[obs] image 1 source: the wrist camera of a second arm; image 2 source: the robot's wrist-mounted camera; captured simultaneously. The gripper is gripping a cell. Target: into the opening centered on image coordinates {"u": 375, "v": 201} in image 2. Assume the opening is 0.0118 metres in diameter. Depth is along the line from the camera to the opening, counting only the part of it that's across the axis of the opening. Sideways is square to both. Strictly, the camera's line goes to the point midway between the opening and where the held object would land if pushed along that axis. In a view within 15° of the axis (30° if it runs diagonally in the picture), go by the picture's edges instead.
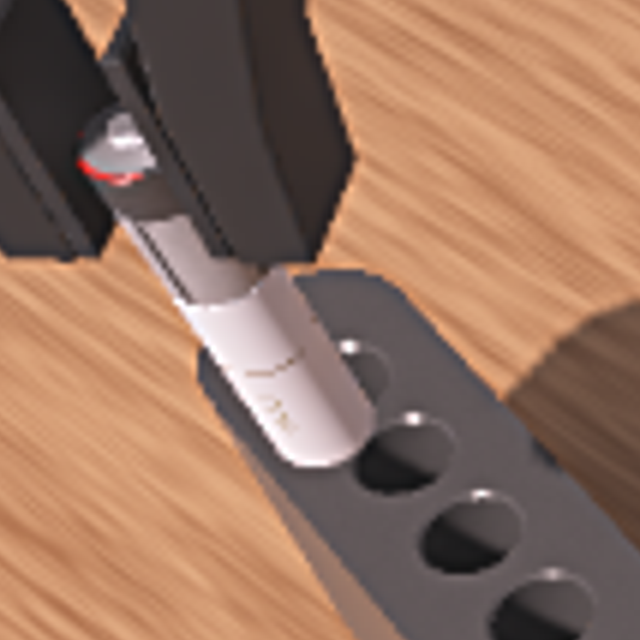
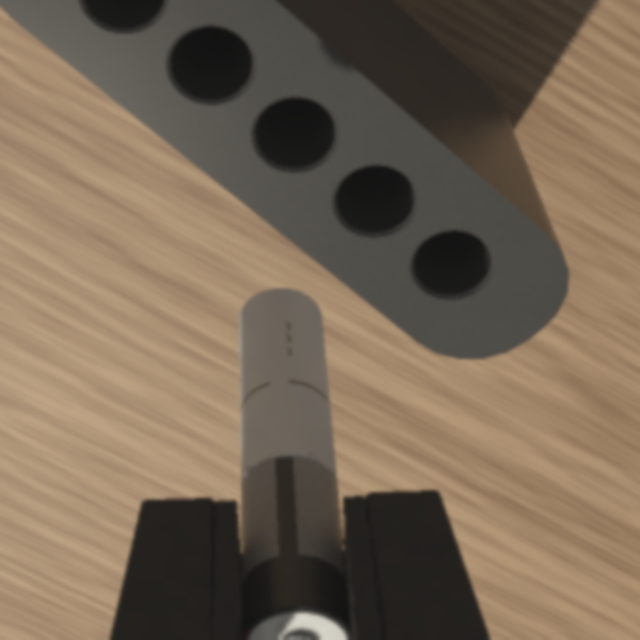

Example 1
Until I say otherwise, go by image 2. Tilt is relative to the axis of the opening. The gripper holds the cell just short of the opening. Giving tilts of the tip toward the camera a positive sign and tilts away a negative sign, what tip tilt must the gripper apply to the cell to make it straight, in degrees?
-5°
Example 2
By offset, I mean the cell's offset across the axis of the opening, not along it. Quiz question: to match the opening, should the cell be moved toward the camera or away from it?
Away from it
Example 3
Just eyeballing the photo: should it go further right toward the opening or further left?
It should go further right.
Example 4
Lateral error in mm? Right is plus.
-14.7 mm
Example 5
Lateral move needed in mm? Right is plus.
14.7 mm
